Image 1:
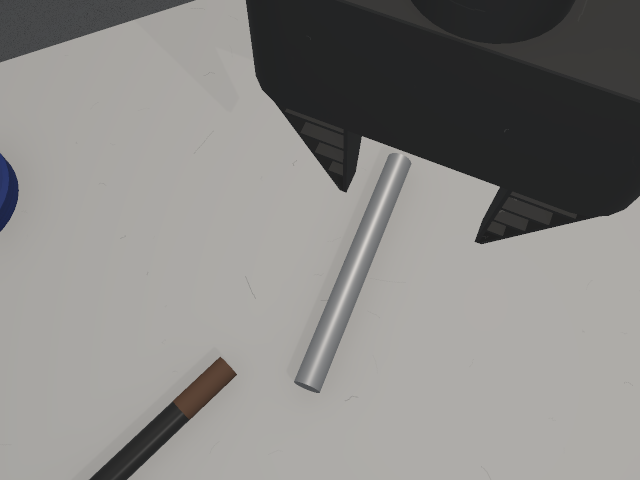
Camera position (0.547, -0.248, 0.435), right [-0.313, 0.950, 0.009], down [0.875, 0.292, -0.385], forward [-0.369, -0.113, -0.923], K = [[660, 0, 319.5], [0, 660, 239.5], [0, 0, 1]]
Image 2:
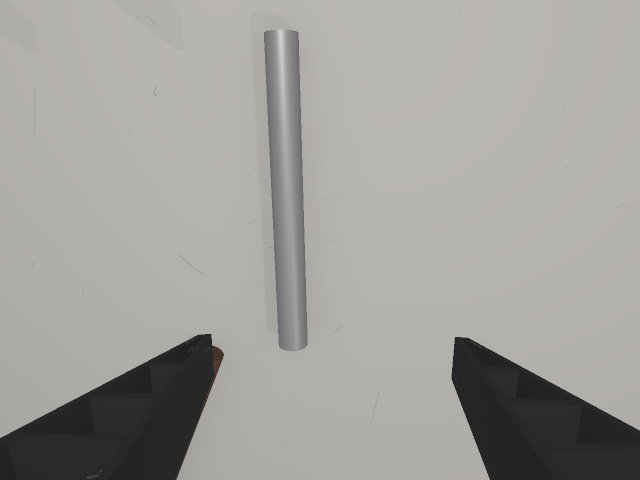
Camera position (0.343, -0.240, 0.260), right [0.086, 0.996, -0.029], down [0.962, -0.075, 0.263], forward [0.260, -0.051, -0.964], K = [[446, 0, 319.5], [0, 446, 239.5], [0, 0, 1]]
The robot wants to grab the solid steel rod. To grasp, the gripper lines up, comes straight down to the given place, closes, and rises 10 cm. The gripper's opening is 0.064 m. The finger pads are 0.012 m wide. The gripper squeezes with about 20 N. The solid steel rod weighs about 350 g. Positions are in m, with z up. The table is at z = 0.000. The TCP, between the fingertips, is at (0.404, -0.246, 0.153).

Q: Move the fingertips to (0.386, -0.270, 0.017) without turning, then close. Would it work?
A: No.

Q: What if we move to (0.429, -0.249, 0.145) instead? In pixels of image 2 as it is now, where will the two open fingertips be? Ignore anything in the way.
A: (219, 416) and (433, 419)

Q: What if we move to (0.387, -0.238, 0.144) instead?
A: (239, 281) and (472, 283)
